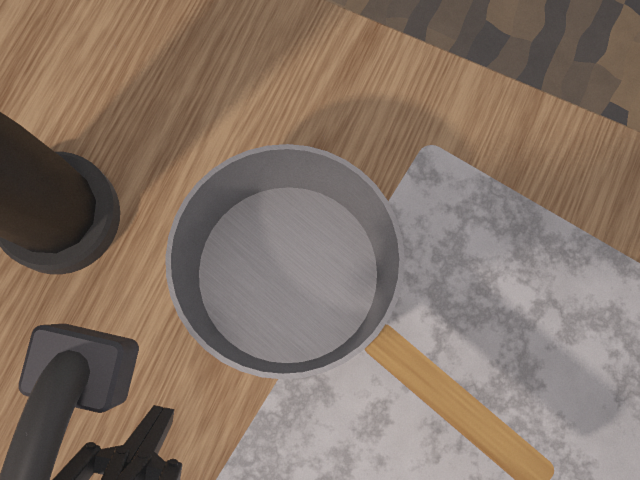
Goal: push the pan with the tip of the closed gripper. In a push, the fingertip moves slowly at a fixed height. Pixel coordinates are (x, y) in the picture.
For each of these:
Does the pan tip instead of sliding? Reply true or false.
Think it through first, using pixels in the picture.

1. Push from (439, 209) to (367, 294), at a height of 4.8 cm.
Center of mass: (296, 275)
The push is 4.8 cm up, and the edge of the base is 7.1 cm past the center of mass.
Tipping takes table friction over about 1.5, and most tables have less.
Answer: false
